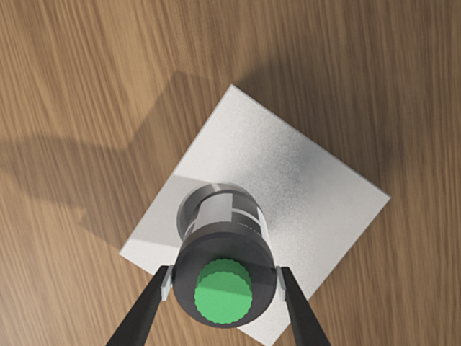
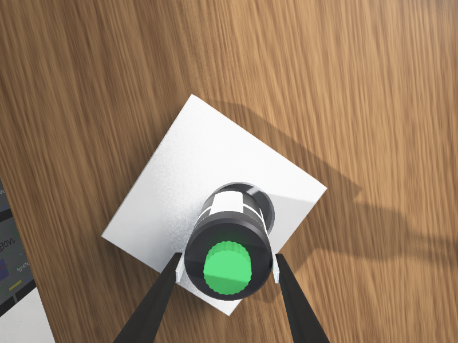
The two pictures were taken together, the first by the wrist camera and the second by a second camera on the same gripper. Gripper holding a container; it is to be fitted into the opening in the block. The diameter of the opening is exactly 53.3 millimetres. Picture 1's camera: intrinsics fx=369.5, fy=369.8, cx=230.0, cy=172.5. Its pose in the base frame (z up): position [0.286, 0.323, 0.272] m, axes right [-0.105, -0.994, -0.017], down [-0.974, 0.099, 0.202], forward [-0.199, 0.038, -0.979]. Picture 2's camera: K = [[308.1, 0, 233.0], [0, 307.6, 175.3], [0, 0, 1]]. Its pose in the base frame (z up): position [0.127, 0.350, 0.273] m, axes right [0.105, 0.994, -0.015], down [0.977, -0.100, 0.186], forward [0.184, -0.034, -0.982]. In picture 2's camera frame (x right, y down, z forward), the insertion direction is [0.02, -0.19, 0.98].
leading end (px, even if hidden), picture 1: (228,224)
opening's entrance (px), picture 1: (219,222)
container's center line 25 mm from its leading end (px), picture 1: (227,239)
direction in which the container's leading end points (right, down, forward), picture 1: [0.02, -0.21, 0.98]
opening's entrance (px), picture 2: (239,216)
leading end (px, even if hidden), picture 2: (231,217)
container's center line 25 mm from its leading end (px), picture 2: (230,228)
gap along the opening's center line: 3 mm
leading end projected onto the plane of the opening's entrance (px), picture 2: (231,216)
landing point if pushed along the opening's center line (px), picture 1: (228,222)
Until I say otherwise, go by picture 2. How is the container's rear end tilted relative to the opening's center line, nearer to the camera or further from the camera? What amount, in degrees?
nearer, 1°
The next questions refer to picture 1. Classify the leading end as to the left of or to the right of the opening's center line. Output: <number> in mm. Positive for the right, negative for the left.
6
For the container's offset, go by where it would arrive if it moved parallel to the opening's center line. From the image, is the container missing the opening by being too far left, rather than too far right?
No
